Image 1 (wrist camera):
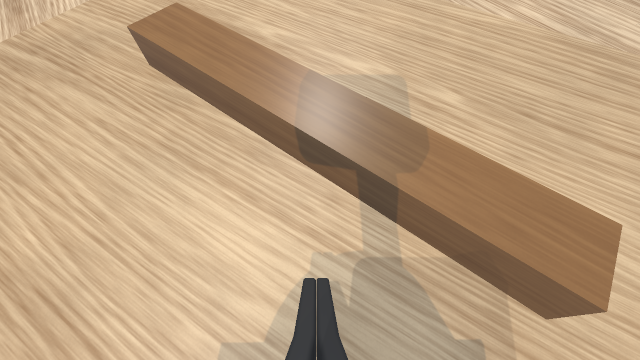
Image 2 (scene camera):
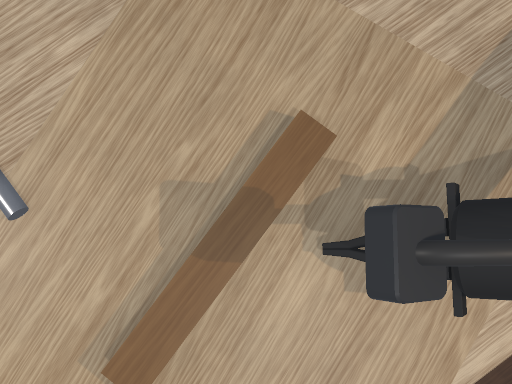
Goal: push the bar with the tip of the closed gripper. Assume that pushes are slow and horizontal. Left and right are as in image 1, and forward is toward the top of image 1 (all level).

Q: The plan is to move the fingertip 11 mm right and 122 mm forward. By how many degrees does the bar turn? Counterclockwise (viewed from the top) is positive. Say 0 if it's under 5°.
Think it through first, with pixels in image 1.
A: The push goes from (316, 298) to (335, 82).
In image 1, it goes mostly up.
The center of mass is at (314, 121). Projected to the push's height, it's at (314, 127).
The push's line passes right of the center of mass.
Pushing up, right of the center of mass, turns it counterclockwise.
Answer: 22

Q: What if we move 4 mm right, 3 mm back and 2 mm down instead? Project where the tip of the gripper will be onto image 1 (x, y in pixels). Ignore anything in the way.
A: (325, 308)
